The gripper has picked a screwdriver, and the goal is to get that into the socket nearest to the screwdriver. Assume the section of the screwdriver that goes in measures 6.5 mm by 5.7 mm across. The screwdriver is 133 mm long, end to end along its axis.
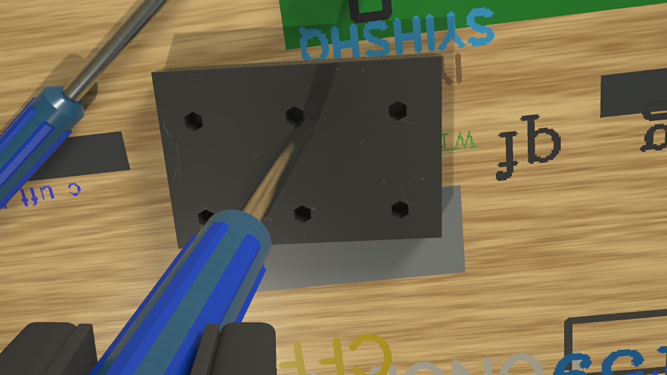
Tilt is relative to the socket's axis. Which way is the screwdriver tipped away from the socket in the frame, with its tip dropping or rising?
rising
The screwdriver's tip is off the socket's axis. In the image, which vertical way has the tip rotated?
Up
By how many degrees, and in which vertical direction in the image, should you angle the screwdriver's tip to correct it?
9° down
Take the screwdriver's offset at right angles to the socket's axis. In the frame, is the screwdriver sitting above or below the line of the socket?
Below
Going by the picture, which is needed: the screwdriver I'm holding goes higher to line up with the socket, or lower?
higher
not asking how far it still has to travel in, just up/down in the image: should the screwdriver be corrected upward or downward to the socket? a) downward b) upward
b
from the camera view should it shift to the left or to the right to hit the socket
to the left
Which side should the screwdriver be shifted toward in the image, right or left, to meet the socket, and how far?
Left, 5 mm
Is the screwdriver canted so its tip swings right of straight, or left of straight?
Right
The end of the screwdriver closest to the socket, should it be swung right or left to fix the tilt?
It should be swung left.
